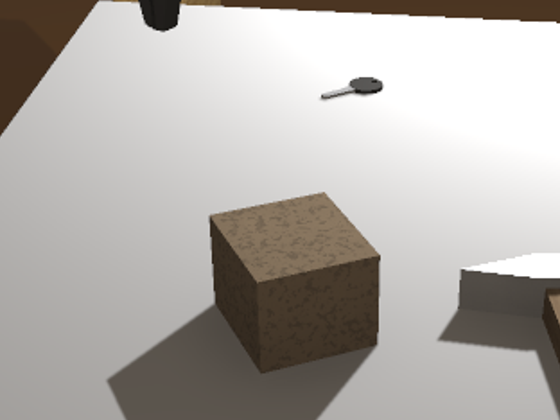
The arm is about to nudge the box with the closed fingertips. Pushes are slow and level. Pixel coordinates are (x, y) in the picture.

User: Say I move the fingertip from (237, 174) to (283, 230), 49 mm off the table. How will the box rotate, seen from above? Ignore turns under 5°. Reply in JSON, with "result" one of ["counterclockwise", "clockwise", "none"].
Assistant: {"result": "none"}
